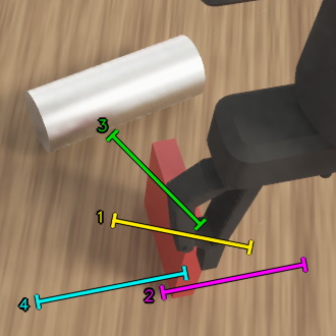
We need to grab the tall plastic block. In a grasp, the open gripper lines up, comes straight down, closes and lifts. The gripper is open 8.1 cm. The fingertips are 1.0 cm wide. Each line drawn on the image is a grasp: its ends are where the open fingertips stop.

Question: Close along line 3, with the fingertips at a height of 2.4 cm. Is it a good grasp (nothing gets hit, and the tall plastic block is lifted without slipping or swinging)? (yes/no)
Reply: no
